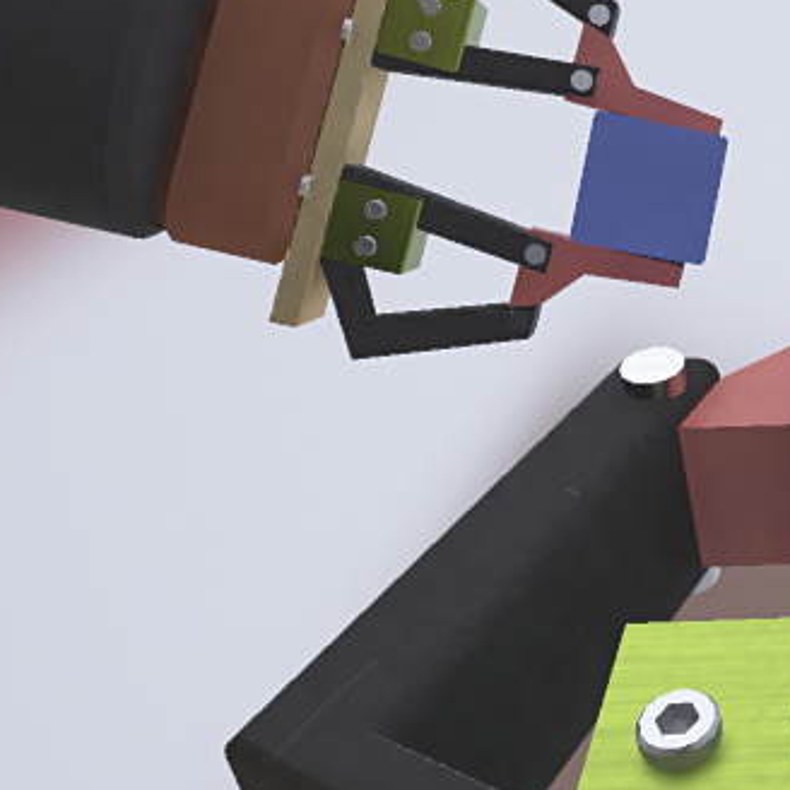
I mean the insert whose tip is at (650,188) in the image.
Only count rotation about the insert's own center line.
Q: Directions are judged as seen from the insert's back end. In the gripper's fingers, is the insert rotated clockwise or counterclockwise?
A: Clockwise
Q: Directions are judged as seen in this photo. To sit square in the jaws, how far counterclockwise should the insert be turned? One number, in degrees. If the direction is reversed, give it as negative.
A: -4
